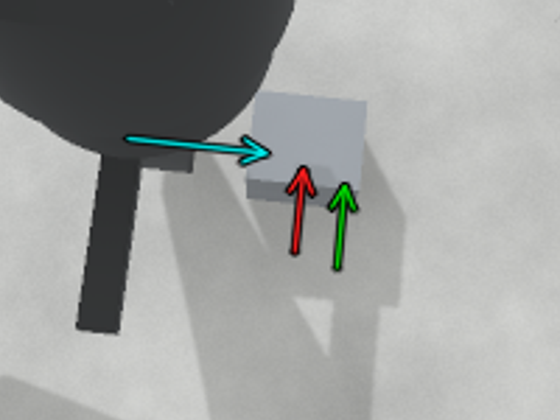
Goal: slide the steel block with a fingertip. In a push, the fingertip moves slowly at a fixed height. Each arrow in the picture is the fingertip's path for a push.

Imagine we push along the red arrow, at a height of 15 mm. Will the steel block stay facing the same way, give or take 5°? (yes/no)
yes
